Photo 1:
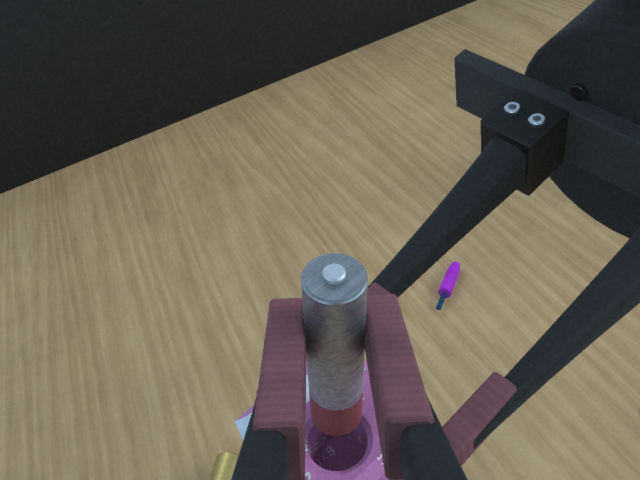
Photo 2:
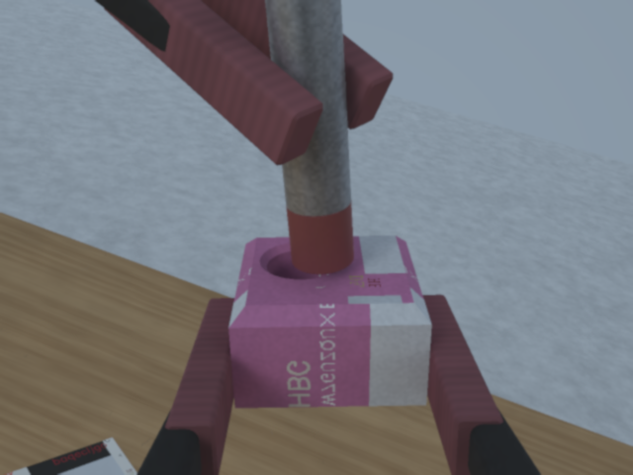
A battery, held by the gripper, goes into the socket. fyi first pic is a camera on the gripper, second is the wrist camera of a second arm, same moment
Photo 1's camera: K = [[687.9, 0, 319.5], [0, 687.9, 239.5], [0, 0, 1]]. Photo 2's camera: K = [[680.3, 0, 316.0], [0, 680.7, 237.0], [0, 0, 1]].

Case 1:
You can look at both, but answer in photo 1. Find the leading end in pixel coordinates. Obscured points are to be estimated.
(336, 412)
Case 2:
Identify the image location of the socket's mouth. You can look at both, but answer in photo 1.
(336, 439)
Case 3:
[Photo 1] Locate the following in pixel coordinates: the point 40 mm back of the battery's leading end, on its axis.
(334, 292)
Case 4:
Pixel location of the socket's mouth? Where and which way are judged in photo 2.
(302, 259)
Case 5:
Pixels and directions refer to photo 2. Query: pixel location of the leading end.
(323, 259)
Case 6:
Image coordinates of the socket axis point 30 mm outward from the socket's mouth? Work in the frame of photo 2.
(298, 85)
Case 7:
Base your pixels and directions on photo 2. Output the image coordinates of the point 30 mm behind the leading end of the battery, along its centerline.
(309, 82)
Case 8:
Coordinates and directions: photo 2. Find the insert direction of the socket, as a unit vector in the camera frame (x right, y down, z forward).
[0.01, 0.91, 0.41]
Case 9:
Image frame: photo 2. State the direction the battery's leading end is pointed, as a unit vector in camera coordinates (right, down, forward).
[0.07, 0.88, 0.47]
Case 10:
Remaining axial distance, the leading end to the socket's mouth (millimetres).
2 mm
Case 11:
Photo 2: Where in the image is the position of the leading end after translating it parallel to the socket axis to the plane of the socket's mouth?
(323, 268)
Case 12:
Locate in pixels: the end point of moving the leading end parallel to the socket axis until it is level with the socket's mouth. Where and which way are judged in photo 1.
(337, 416)
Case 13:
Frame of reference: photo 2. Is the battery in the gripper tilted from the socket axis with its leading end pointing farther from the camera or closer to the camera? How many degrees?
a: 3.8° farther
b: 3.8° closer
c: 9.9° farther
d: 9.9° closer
a
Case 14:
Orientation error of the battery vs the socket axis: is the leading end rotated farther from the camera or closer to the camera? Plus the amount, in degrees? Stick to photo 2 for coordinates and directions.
farther, 3.8°
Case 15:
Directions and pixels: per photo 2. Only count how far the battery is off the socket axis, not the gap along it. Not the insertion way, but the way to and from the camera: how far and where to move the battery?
3 mm farther from the camera
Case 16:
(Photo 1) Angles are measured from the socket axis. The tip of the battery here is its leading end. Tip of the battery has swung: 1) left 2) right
1
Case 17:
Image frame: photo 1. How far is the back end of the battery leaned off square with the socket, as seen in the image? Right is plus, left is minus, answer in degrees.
5.0°
